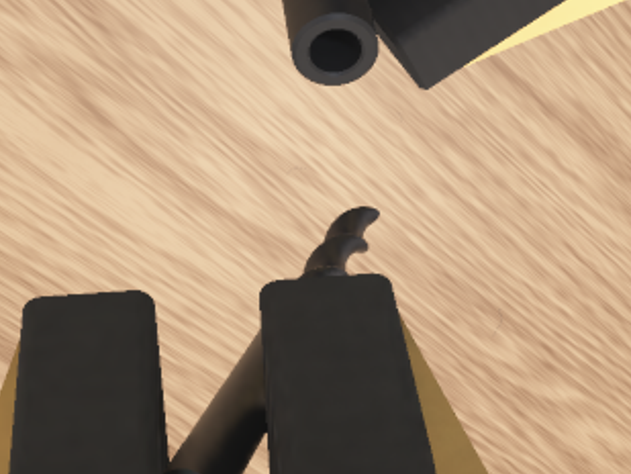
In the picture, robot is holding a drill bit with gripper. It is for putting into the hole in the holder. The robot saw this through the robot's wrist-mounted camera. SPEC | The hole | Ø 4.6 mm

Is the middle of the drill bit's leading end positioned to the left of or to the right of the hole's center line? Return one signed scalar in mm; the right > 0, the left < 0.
-0.8
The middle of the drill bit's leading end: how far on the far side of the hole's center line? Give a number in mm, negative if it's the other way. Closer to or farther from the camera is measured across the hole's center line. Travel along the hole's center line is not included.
4.7
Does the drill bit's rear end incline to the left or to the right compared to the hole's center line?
left
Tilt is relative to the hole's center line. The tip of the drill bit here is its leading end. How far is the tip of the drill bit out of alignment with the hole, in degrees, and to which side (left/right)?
12 degrees, right
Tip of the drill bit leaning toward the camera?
No
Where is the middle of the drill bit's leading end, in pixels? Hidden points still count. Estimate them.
(360, 219)
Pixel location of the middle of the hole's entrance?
(335, 52)
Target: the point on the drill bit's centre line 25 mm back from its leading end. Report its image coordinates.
(301, 314)
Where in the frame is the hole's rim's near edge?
(331, 31)
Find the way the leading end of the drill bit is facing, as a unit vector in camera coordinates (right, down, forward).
[0.28, -0.06, 0.96]
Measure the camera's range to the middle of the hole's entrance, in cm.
14.5 cm
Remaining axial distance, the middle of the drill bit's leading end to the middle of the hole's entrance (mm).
16.6 mm
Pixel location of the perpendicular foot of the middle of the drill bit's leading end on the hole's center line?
(361, 172)
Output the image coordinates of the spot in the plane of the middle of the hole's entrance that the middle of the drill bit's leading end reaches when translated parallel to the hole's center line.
(335, 96)
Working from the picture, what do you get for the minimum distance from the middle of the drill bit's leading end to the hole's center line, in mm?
4.8 mm
